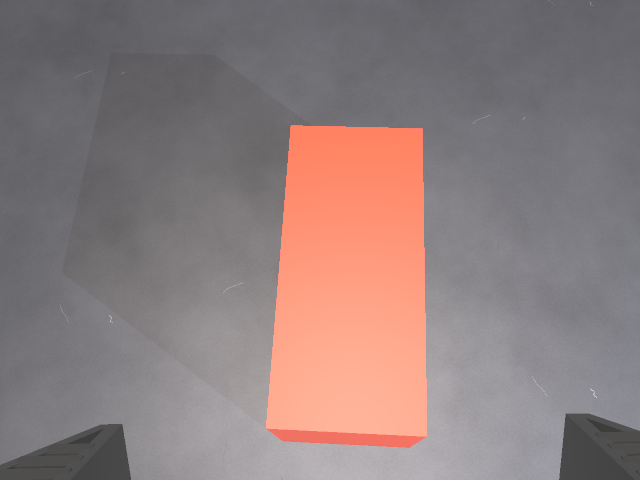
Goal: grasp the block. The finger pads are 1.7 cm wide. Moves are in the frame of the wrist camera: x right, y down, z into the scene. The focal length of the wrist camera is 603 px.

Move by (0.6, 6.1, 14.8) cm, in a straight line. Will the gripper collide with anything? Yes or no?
No

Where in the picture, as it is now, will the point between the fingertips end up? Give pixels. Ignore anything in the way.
(343, 477)

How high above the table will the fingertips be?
2.9 cm

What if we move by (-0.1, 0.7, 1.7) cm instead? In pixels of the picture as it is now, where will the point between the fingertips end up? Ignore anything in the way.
(332, 464)

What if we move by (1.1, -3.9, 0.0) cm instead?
(406, 238)

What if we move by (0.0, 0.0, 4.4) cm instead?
(336, 396)
